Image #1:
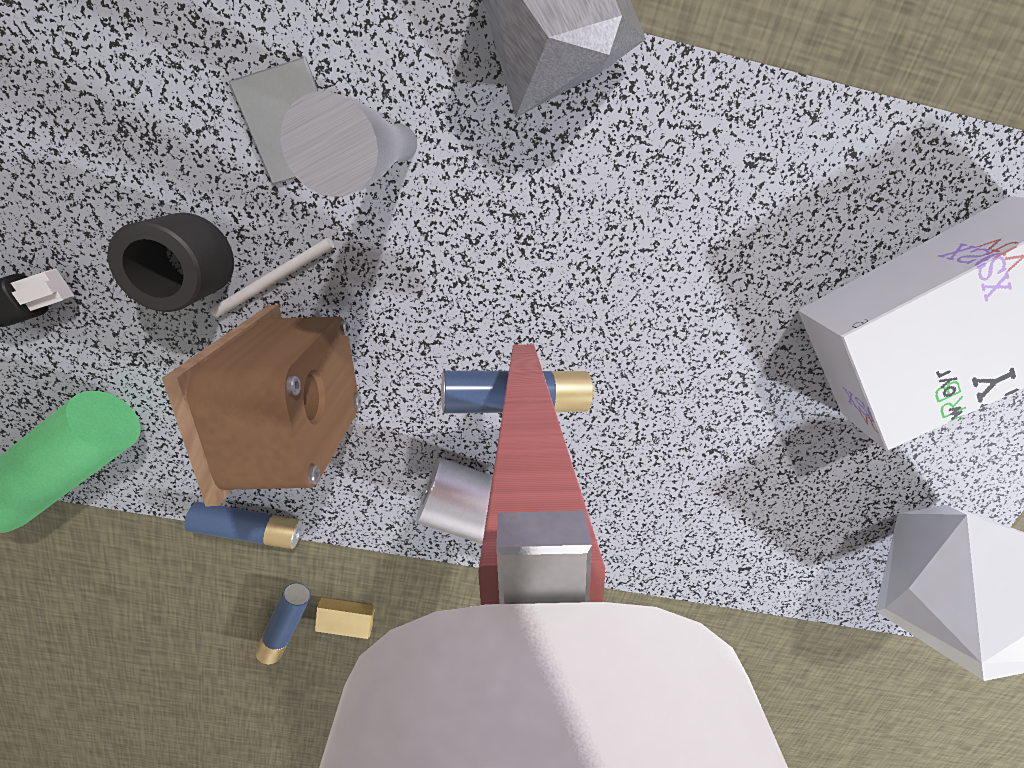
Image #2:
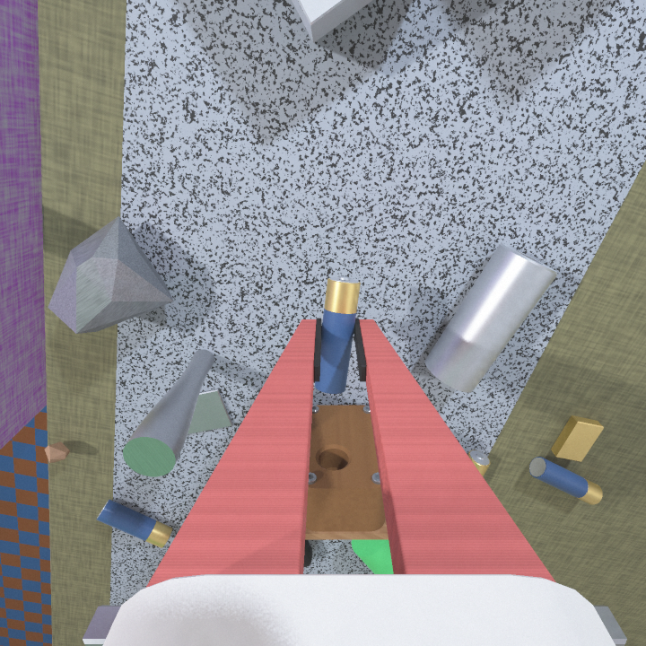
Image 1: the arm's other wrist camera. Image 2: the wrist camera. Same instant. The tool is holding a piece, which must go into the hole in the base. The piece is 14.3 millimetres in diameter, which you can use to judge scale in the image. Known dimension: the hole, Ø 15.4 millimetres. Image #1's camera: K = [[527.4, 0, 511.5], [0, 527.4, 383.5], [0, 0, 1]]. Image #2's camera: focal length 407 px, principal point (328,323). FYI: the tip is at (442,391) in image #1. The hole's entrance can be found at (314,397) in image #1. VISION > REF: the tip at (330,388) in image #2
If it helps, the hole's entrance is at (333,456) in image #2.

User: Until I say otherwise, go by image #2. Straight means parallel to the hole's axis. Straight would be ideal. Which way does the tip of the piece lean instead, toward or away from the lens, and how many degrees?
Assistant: Toward the lens, 12°

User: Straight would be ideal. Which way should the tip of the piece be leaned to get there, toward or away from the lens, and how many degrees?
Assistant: Away from the lens, 12°

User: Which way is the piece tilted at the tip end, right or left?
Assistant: Left

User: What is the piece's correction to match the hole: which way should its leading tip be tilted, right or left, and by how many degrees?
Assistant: Right, 7 degrees

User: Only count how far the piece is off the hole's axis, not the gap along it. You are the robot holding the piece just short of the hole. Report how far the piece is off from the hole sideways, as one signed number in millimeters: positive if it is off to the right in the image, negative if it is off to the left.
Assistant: -2.0 mm

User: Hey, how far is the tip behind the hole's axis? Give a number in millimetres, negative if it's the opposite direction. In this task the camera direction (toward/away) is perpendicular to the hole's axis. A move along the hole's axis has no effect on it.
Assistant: -2.9

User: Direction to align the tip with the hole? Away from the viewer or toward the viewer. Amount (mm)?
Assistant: away, 2.9 mm
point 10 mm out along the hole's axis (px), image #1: (344,396)
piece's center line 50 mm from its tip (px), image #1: (586,391)
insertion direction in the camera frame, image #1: [-1.00, 0.03, 0.01]
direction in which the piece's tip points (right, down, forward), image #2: [-0.12, 0.96, 0.23]
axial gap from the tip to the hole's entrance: 43.7 mm
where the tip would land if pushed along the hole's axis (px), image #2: (329,461)
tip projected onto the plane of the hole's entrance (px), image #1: (310,395)
